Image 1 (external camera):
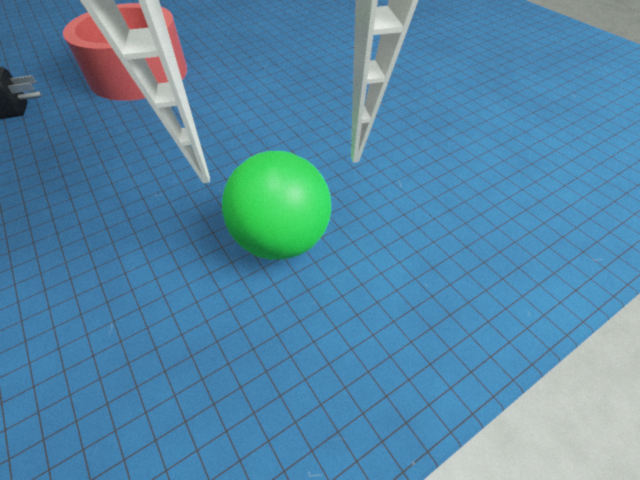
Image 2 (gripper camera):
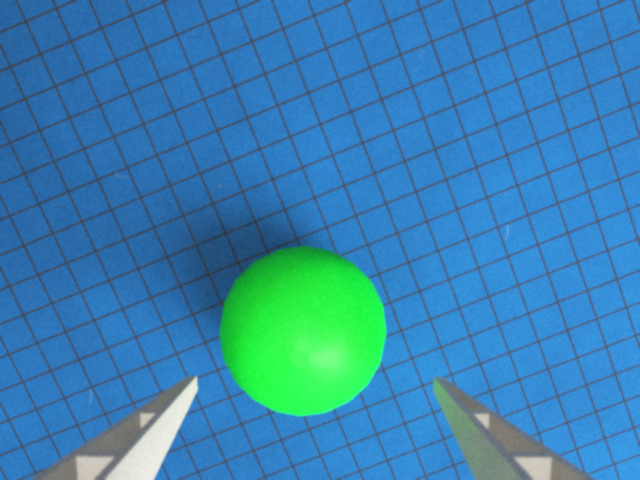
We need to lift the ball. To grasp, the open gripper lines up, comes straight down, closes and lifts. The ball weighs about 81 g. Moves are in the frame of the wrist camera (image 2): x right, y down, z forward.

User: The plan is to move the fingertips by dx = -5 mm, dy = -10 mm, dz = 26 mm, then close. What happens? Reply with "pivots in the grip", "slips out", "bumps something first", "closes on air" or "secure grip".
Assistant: secure grip

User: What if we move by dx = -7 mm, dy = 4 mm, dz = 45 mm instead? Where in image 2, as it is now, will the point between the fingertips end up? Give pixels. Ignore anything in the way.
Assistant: [301, 356]

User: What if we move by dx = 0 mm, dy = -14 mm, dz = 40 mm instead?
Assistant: [316, 316]

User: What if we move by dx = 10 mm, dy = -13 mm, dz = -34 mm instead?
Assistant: [356, 379]

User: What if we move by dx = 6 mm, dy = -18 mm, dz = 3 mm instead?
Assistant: [333, 322]
